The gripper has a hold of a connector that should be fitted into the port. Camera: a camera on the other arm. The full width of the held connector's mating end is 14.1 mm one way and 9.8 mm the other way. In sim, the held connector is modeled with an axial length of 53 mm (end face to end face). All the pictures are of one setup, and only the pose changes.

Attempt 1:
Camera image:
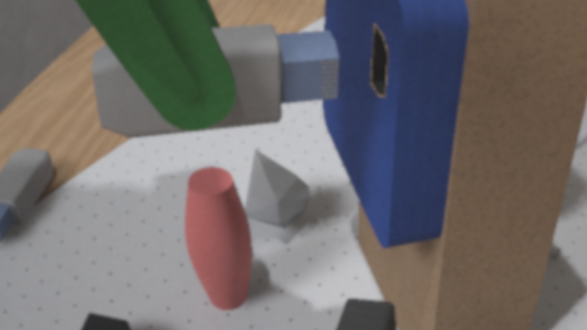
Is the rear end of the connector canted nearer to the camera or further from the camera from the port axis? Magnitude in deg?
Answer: 0°
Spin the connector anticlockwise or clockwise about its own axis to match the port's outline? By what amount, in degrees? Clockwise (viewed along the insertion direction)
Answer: 0°
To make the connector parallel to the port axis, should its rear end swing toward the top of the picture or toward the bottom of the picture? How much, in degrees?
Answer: 0°
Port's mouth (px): (379, 64)

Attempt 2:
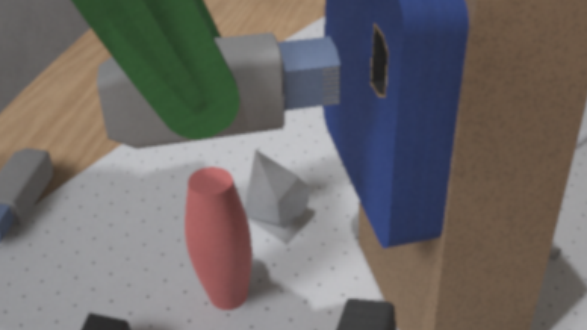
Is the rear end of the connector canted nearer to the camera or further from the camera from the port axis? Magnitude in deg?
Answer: 0°
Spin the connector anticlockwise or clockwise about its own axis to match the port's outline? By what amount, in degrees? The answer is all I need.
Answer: 1° anticlockwise
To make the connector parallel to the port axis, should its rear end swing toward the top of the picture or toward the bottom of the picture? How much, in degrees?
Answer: 2° up
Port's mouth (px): (379, 64)

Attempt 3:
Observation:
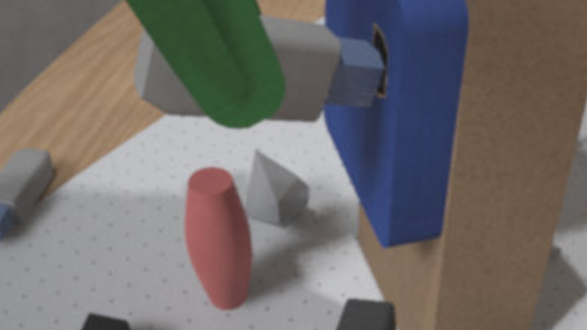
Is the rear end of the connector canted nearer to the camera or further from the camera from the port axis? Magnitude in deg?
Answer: 19° nearer
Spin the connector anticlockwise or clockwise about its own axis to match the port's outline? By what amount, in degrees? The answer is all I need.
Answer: 0°
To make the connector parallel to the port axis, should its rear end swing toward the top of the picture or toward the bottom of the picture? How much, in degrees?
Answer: 9° down
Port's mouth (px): (379, 64)
